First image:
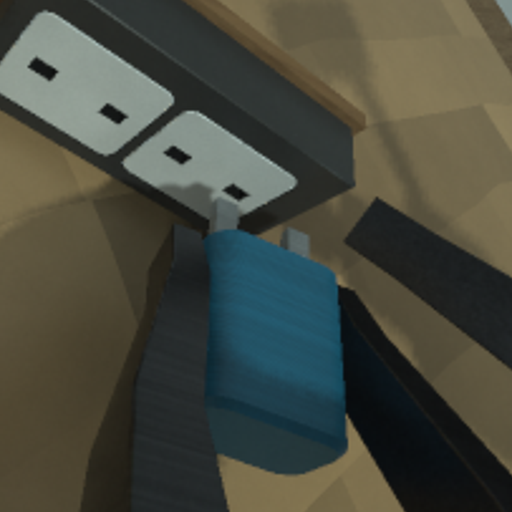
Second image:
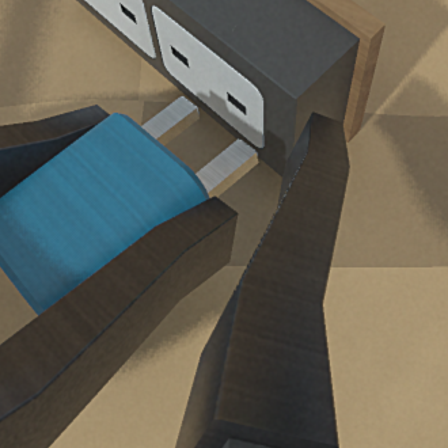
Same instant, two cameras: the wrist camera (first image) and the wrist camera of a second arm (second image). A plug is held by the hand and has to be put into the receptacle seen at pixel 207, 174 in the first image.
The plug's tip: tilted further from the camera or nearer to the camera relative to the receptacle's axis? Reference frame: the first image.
further
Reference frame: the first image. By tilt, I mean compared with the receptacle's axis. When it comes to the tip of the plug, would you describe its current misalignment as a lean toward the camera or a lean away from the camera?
Away
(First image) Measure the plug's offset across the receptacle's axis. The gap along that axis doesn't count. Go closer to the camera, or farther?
Closer.
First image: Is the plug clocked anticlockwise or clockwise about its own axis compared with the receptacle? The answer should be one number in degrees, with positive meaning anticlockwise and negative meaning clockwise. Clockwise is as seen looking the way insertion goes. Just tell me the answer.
13
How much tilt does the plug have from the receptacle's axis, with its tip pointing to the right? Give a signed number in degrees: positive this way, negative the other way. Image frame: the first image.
-1
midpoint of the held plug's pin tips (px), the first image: x=260, y=218
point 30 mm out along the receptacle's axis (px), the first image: x=196, y=263
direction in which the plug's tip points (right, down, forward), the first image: [0.19, -0.73, 0.65]
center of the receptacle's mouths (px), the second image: x=207, y=79
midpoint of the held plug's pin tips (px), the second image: x=219, y=127
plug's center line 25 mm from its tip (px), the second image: x=142, y=188
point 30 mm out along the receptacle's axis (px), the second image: x=124, y=152
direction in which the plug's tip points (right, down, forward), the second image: [0.71, -0.57, 0.42]
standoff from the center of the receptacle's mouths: 10.0 mm
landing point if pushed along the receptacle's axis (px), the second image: x=247, y=101
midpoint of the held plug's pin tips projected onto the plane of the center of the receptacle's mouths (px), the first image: x=261, y=190
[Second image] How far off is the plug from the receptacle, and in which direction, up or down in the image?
11.3 mm down
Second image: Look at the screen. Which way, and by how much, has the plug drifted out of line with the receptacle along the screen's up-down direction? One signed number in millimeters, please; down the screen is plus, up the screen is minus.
+11.3 mm
